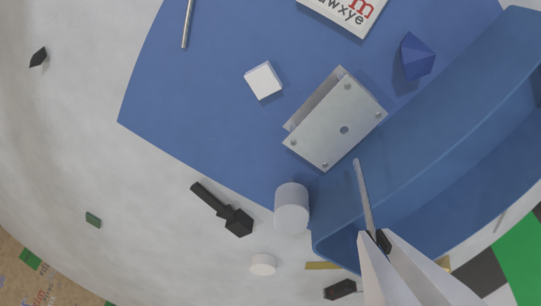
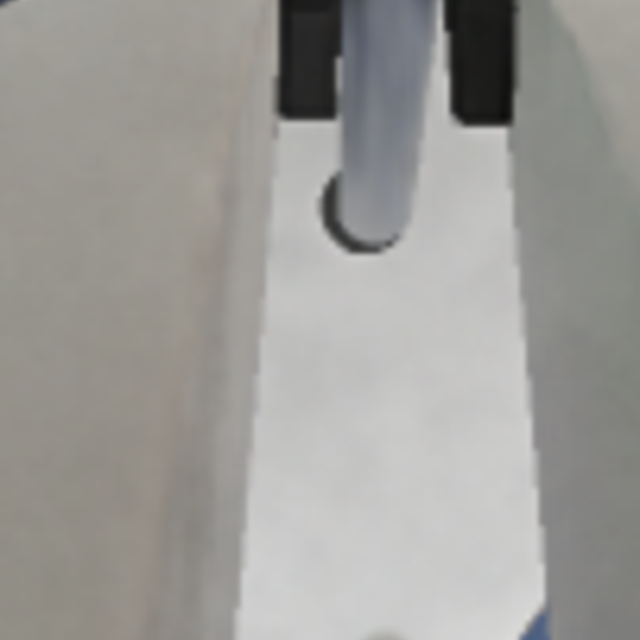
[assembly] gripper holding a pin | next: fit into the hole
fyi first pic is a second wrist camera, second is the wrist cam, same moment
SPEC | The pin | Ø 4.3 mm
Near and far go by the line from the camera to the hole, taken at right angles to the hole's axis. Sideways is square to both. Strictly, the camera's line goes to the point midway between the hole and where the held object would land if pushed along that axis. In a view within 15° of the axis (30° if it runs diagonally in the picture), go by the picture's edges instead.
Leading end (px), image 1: (356, 160)
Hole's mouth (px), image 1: (344, 130)
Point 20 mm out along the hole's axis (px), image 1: (350, 147)
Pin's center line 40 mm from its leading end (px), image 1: (371, 227)
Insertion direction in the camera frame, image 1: [0.06, -0.56, 0.82]
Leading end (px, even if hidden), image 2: (375, 207)
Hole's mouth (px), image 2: (365, 207)
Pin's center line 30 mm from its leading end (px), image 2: (387, 55)
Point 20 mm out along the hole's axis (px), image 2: (388, 232)
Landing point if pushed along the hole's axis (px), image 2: (344, 175)
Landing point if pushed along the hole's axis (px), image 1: (346, 133)
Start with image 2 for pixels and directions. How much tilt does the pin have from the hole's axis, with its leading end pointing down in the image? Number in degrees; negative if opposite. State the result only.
17
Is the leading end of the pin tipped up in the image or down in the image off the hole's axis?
Down
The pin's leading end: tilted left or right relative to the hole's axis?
Right
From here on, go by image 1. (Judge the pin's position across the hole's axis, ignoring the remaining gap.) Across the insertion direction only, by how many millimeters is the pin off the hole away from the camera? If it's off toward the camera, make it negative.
+2.5 mm
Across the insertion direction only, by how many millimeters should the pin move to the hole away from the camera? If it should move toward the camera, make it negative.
-2.5 mm
